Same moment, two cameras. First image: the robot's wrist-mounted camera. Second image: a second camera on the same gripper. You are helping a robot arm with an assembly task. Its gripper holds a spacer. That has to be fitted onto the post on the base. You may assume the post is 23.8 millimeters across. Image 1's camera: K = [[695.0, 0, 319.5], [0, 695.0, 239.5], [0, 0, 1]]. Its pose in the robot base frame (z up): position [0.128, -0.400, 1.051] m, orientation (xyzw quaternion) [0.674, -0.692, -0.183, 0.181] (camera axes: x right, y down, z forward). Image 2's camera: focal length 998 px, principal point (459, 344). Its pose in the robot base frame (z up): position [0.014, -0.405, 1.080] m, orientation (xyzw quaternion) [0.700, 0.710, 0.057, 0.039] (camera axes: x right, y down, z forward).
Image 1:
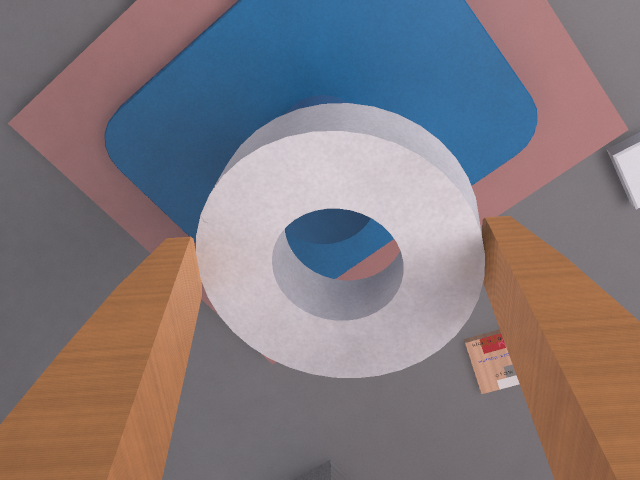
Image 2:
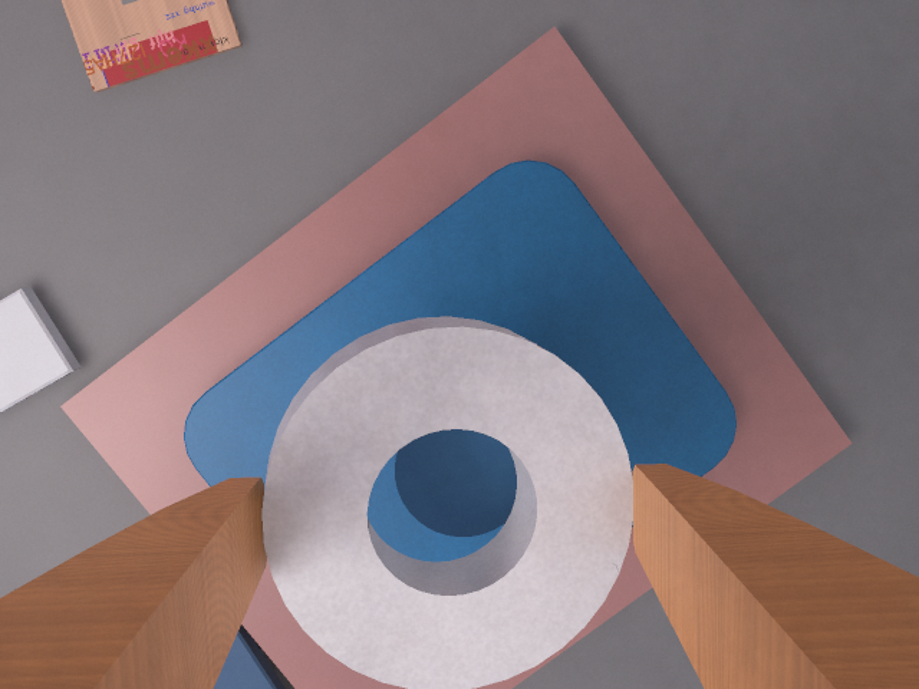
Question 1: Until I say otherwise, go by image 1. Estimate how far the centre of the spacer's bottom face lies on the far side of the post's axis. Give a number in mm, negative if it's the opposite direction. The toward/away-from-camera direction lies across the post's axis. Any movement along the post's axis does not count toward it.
1.0
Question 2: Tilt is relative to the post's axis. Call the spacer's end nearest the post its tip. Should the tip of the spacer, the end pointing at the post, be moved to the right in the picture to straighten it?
No
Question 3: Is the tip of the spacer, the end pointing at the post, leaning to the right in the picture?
Yes
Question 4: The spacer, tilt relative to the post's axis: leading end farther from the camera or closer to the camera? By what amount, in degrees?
0 deg
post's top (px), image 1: (323, 197)
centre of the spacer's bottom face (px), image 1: (344, 229)
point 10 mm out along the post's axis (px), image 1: (324, 219)
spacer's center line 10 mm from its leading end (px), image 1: (339, 254)
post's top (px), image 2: (463, 470)
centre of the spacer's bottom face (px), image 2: (440, 486)
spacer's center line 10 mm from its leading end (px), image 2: (449, 504)
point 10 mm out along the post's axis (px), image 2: (465, 486)
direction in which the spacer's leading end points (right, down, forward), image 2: [-0.15, -0.13, 0.98]
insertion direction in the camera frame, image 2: [-0.02, -0.13, 0.99]
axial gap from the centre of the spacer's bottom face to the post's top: 13.2 mm
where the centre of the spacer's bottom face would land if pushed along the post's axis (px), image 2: (439, 465)
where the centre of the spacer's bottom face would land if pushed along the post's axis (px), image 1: (342, 201)
